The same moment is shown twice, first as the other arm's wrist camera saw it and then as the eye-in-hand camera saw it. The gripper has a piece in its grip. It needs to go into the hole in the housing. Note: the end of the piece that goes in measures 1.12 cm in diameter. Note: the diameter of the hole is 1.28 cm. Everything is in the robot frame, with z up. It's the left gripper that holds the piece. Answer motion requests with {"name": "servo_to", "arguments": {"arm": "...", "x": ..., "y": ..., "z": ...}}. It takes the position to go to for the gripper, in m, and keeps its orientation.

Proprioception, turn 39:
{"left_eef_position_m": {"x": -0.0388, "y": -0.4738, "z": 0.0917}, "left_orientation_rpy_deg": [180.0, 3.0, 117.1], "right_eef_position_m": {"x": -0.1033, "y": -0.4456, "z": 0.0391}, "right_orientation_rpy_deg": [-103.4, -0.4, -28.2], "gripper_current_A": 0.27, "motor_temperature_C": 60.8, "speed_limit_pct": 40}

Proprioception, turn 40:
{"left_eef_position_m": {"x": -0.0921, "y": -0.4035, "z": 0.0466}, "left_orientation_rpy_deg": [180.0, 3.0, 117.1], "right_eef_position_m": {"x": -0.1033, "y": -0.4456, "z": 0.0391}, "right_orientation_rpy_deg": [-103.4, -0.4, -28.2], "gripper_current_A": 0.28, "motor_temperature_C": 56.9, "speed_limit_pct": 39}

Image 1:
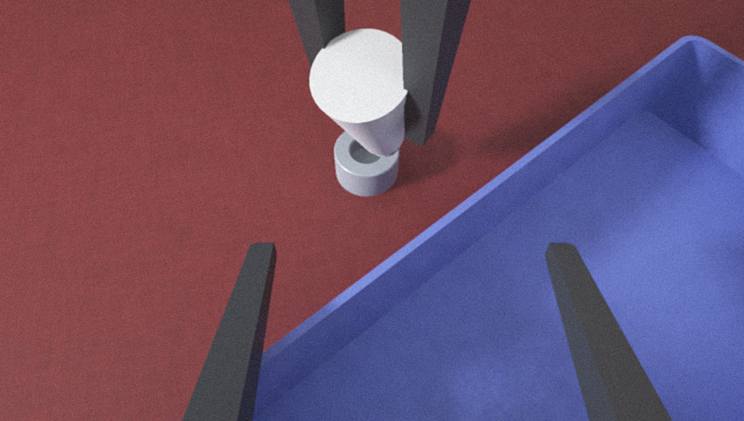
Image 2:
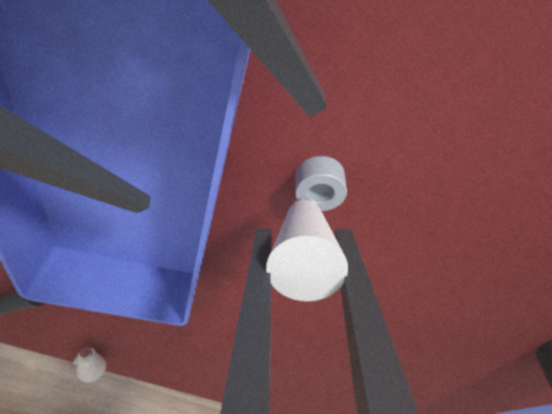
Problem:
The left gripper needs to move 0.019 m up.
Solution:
{"name": "servo_to", "arguments": {"arm": "left", "x": -0.0921, "y": -0.4035, "z": 0.0656}}
